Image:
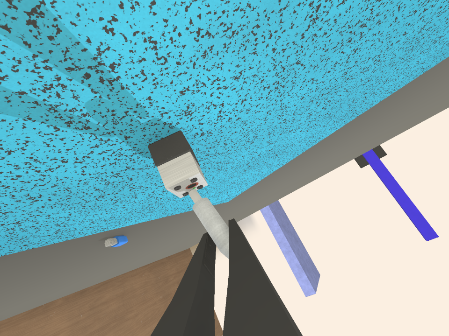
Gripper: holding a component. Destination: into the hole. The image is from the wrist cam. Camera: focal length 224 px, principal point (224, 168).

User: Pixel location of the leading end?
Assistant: (191, 191)
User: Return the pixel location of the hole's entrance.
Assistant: (192, 185)
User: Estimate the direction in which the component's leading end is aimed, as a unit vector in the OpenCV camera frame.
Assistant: [-0.56, -0.67, 0.49]
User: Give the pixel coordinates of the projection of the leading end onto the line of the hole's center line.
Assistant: (192, 186)
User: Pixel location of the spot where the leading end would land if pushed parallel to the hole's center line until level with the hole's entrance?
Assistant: (191, 190)
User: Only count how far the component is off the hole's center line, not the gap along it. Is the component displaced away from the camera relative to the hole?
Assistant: Yes
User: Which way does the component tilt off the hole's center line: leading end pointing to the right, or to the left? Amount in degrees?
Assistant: 9° left
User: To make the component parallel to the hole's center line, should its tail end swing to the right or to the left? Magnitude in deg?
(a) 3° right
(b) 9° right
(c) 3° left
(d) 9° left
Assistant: d
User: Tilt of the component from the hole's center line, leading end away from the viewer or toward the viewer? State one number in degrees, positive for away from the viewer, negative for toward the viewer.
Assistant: 14
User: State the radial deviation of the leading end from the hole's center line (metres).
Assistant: 0.0084
